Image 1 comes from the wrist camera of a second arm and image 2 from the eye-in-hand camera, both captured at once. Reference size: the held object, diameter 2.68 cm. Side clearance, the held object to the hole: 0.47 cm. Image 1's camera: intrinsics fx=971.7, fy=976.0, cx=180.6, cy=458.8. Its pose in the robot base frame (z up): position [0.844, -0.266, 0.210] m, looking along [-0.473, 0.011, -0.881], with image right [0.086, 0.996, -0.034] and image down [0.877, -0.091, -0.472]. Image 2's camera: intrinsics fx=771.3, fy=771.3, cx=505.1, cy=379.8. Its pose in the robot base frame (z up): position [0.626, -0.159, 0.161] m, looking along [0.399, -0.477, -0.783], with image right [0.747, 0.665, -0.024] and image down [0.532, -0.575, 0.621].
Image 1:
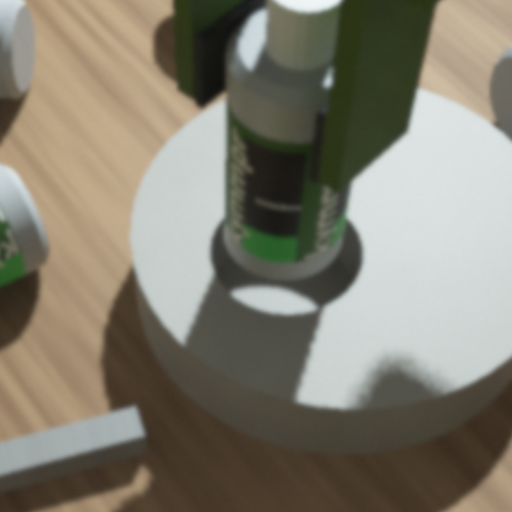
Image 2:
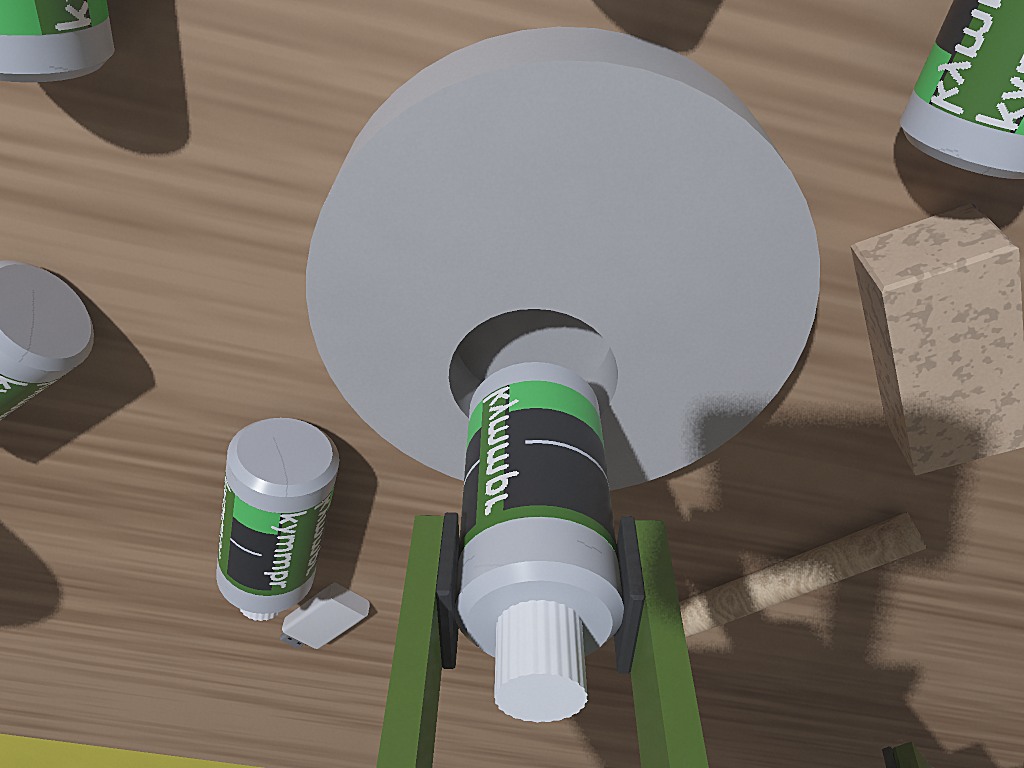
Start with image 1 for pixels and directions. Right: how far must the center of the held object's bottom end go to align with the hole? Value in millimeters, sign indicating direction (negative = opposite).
1
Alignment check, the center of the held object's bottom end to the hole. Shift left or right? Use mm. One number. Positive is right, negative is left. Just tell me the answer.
1
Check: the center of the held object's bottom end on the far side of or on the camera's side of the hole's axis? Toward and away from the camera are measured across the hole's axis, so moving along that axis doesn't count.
Camera's side
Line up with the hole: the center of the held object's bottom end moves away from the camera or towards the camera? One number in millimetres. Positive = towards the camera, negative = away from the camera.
-2
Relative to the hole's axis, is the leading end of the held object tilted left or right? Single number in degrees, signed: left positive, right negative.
0
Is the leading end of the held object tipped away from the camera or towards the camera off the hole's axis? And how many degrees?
0°
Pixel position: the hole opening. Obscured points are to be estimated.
x=286, y=251
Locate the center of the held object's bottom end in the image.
x=282, y=238
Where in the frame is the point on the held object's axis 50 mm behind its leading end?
x=300, y=55
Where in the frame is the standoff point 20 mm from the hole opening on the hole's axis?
x=292, y=189
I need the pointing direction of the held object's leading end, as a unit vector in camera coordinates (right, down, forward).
[0.03, 0.46, 0.89]
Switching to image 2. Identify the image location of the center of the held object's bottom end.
x=533, y=407
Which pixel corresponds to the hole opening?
x=533, y=379
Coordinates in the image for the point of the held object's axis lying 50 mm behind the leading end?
x=538, y=612
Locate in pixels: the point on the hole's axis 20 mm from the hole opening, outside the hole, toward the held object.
x=533, y=444
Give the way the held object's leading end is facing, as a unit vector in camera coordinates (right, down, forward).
[0.01, -0.62, 0.78]
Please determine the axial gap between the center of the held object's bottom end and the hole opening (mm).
6 mm
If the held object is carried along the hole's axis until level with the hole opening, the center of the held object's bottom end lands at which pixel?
x=533, y=388
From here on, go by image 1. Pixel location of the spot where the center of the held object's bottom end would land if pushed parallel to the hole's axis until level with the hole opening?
x=280, y=257
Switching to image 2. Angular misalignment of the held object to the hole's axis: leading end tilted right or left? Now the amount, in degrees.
Left, 1°
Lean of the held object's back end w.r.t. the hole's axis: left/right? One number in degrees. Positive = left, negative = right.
-1
